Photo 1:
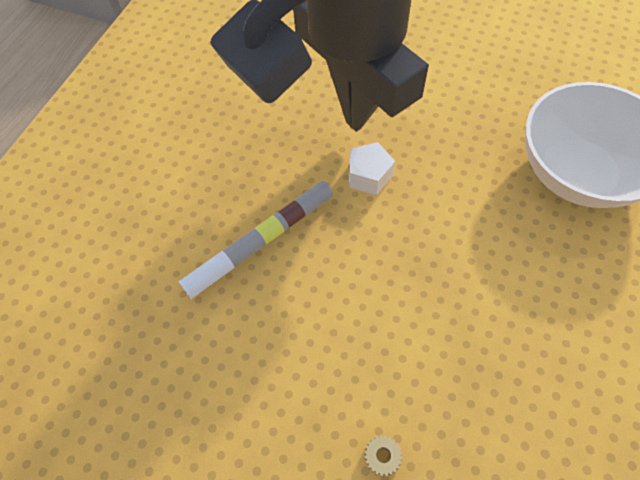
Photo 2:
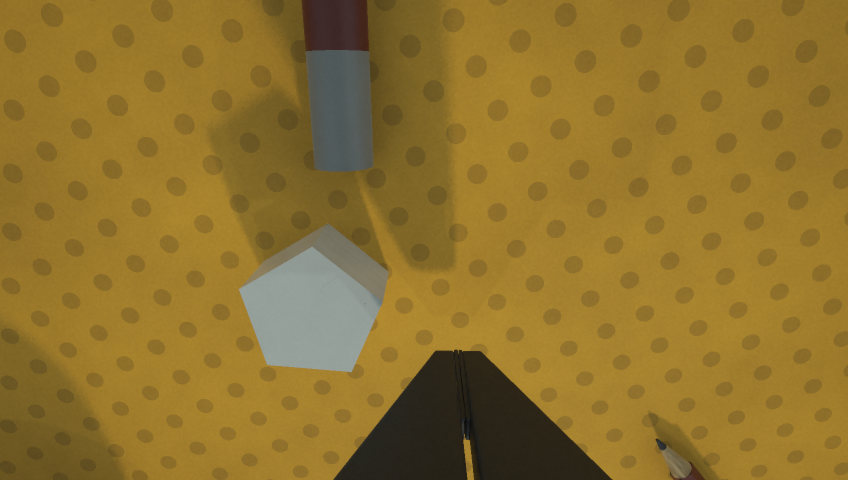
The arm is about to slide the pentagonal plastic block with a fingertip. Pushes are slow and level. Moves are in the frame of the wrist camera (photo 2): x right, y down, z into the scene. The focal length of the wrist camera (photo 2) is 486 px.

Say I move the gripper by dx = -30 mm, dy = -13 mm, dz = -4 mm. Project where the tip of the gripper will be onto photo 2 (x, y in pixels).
(354, 317)

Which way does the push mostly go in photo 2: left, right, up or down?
left

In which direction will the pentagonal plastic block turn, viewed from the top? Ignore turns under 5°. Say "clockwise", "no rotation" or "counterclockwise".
no rotation
